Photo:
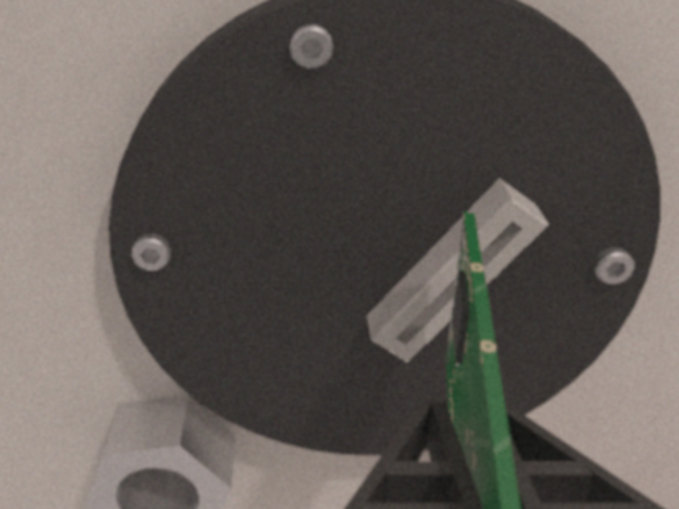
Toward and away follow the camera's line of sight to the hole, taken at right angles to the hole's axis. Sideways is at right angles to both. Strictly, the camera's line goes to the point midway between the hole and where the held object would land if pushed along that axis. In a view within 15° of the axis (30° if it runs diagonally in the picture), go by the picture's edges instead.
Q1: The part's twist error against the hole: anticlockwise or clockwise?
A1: The twist error is anticlockwise.
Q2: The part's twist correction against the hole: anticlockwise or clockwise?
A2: The twist correction is clockwise.
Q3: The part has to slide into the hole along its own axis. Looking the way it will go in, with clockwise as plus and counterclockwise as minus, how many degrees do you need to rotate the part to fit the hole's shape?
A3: +36.4°
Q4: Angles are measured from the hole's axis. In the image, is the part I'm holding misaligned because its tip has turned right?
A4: Yes
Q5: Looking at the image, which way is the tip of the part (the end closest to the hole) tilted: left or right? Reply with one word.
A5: right
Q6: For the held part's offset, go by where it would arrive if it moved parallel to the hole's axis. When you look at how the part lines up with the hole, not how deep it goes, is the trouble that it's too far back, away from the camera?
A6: No
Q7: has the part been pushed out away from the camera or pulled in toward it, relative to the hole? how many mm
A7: pulled in toward the camera, 3.3 mm
